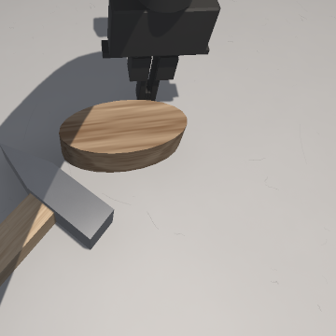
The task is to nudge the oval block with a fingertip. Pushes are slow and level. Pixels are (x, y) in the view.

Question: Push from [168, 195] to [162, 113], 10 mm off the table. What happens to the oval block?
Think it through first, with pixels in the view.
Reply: In the view, it goes mostly up.
The center of mass is at [122, 135]. Projected to the push's height, it's at [121, 140].
The push's line passes right of the center of mass.
Pushing up, right of the center of mass, turns it counterclockwise.
Answer: It slides, and turns counterclockwise by about 45° (seen from above).
